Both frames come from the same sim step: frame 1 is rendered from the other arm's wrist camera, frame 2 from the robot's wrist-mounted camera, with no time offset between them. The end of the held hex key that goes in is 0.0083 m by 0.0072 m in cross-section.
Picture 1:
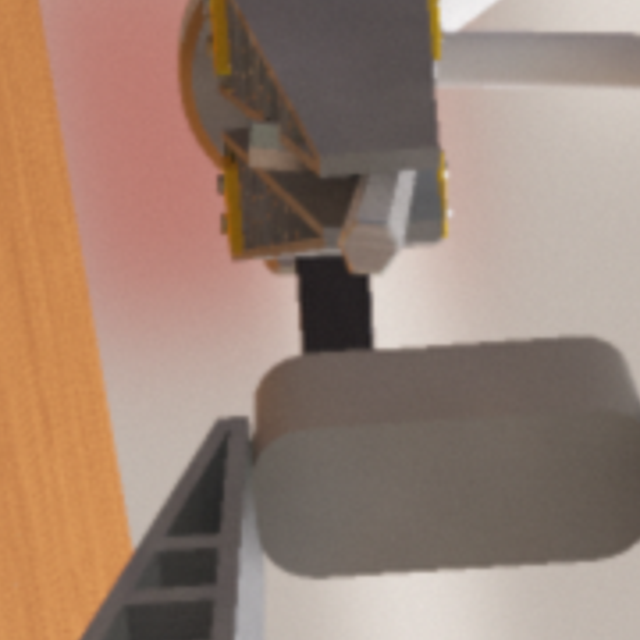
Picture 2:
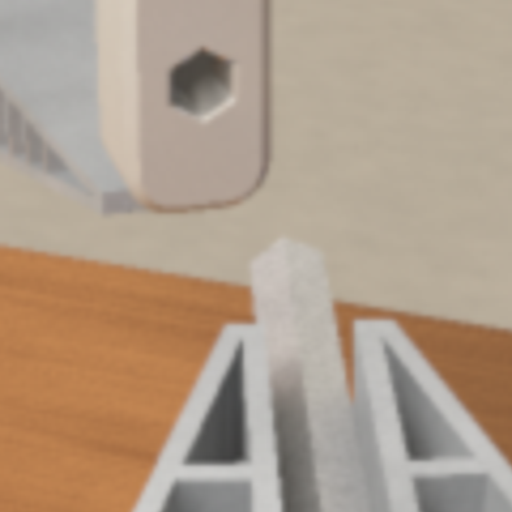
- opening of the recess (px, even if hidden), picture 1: (414, 411)
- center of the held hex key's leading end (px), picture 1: (369, 247)
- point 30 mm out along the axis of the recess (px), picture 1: (398, 281)
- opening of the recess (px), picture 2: (203, 85)
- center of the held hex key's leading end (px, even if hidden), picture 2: (288, 274)
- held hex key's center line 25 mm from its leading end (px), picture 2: (303, 375)
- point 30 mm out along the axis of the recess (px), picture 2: (274, 181)
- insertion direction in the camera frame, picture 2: [-0.23, -0.46, 0.86]
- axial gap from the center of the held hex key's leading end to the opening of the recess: 46.1 mm
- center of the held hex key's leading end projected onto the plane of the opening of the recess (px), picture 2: (176, 111)
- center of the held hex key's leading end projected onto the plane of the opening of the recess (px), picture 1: (387, 439)
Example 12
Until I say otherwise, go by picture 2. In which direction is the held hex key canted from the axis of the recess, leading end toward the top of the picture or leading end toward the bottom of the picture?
down
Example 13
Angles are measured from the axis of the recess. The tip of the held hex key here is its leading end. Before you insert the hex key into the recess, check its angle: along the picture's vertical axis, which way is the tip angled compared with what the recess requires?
Down
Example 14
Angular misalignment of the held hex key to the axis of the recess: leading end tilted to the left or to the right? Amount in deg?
13.9 deg right
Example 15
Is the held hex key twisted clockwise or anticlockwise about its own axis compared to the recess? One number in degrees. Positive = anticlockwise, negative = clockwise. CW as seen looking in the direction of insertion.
8.4
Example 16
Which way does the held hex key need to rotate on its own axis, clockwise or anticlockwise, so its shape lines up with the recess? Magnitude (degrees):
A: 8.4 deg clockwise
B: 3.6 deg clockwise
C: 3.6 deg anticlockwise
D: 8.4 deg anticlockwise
A
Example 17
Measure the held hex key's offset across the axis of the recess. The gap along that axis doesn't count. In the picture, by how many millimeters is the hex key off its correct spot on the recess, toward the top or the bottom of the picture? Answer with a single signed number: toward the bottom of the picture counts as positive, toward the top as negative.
+3.0 mm
